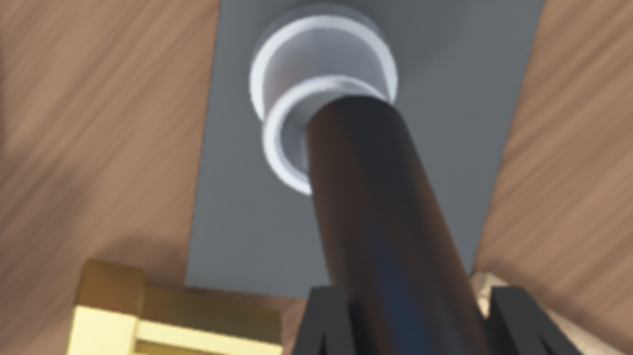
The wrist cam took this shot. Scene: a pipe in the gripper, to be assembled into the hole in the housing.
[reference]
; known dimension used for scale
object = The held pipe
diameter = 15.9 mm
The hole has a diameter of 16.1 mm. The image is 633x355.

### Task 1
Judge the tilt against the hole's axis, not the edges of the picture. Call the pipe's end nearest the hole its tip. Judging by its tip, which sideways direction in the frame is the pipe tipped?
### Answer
Left
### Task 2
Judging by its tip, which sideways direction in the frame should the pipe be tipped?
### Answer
Right
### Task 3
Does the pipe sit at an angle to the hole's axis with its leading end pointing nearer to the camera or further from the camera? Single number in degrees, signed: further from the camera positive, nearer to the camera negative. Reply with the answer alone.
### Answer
-0.8
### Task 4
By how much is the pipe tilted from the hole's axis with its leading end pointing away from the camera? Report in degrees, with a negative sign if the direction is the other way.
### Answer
-0.8
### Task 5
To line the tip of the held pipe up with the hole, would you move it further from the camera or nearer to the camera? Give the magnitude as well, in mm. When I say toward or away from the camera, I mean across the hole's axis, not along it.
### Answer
further, 4.2 mm
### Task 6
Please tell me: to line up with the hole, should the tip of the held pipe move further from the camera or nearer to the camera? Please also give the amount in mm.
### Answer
further, 4.2 mm
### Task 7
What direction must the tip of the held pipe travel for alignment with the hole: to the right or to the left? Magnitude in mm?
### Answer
left, 3.5 mm
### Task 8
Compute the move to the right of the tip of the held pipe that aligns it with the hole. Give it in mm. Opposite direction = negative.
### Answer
-3.5
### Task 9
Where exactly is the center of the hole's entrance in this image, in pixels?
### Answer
(331, 139)
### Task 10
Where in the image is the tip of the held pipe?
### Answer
(355, 142)
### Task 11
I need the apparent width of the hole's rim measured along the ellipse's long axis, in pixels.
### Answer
102 px
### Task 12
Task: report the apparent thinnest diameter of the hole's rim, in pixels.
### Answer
90 px
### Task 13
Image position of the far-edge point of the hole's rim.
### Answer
(338, 183)
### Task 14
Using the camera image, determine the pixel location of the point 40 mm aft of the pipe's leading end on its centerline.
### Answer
(403, 301)
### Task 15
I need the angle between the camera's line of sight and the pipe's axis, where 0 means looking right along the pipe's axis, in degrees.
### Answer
28.6 deg
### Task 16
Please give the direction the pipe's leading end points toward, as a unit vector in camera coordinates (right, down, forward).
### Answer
[-0.06, -0.46, 0.88]
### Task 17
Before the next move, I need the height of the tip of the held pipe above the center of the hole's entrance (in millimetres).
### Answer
10.5 mm
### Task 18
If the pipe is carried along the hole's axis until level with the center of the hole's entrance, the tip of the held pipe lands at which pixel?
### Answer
(349, 112)
